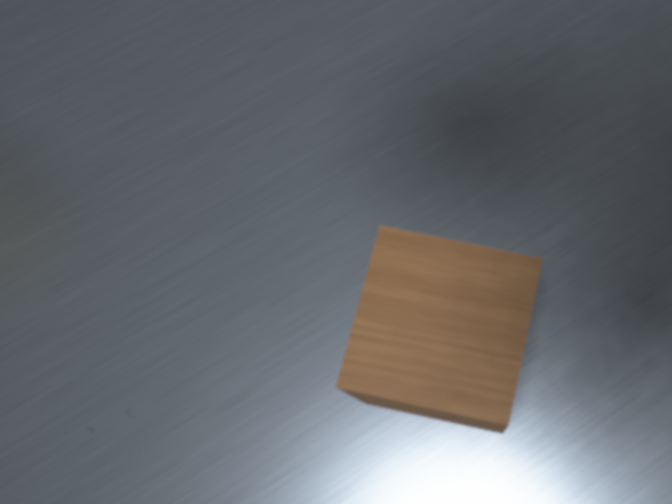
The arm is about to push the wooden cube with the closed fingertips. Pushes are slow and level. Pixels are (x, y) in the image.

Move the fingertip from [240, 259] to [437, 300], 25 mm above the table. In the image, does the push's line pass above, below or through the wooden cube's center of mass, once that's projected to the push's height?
Above it

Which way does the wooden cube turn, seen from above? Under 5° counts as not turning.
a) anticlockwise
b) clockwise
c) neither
b
